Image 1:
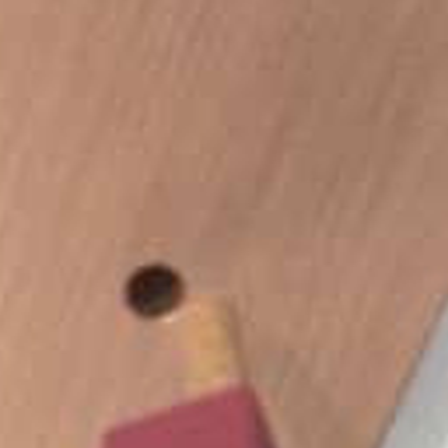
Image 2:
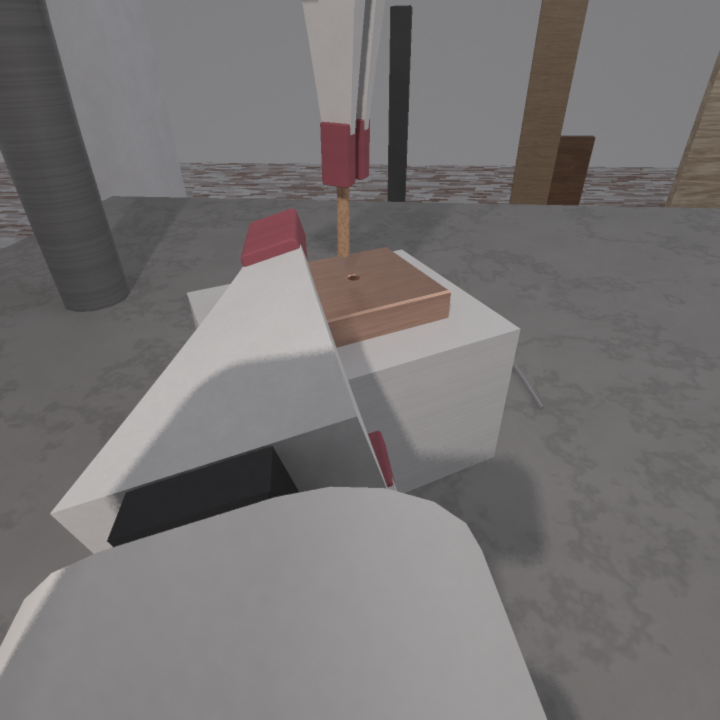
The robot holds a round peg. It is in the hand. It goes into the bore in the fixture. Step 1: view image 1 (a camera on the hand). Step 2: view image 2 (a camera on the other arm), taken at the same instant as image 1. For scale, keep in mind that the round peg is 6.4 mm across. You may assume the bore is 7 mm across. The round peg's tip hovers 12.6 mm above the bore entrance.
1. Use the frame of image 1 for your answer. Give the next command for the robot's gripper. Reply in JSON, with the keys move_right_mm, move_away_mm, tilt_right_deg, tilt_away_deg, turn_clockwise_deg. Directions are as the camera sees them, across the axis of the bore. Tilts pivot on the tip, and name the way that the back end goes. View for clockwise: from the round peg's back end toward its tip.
{"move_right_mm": -5.2, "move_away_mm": 1.5, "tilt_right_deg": 1, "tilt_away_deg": -2, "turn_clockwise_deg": 0}
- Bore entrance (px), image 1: (155, 293)
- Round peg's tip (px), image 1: (208, 319)
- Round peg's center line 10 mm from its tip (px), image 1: (214, 362)
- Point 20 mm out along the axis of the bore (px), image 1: (166, 370)
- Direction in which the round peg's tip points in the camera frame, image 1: [-0.14, -0.56, 0.82]
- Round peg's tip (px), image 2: (343, 254)
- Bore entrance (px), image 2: (353, 277)
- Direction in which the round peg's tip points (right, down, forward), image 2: [-0.01, 0.83, 0.56]
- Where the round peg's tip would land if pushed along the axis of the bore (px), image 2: (344, 276)
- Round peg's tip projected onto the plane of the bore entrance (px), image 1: (198, 273)

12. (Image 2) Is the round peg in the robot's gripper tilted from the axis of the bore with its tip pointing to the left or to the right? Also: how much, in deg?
Left, 2°
